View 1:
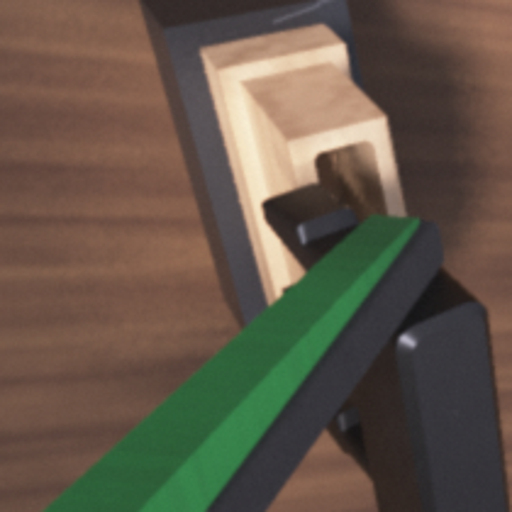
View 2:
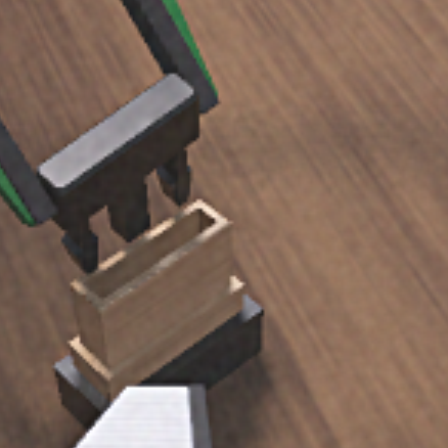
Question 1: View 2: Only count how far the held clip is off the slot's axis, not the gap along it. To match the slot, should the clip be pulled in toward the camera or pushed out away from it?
Pulled in
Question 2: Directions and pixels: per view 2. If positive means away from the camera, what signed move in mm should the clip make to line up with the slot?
-5.9 mm
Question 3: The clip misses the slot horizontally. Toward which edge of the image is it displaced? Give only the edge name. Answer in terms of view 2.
left
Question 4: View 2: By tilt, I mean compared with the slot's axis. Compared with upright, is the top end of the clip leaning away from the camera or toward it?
toward
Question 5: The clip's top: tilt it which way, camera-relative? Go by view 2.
Away from the camera.
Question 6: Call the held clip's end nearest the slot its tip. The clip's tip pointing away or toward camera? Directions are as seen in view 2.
away
